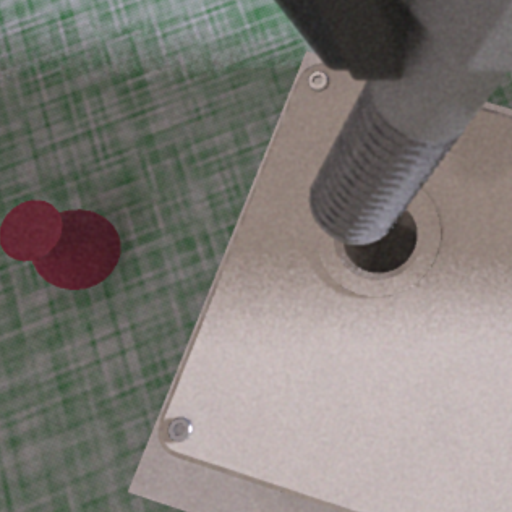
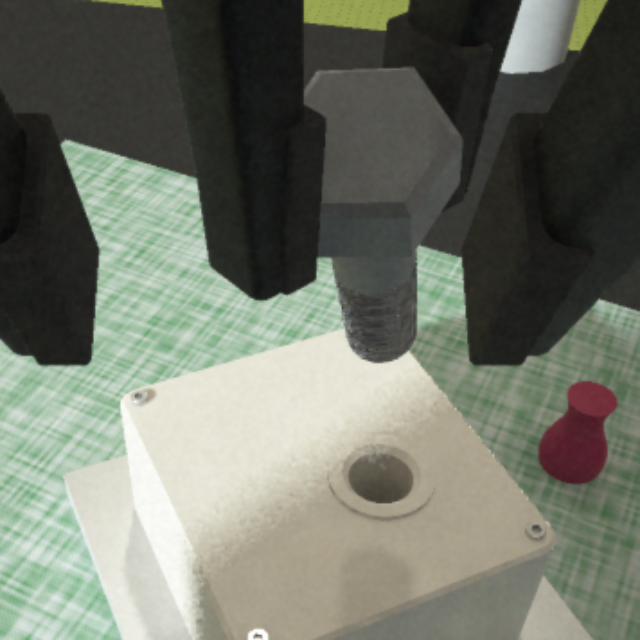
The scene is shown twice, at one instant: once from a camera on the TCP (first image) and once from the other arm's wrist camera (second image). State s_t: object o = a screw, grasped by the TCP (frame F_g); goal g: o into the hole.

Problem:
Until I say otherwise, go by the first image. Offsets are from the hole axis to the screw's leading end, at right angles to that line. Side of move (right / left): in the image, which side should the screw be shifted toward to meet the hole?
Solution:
Left
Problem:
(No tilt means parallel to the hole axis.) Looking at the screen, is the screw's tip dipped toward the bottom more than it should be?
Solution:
Yes
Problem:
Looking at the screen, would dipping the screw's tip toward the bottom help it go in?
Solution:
No
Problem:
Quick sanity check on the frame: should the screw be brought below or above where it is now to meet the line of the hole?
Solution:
Above
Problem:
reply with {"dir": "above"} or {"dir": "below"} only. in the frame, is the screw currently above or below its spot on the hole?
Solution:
{"dir": "below"}
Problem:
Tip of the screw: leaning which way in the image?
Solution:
Left
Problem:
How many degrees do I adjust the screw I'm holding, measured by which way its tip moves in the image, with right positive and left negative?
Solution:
24°
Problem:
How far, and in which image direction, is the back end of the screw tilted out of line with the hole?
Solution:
24° to the right
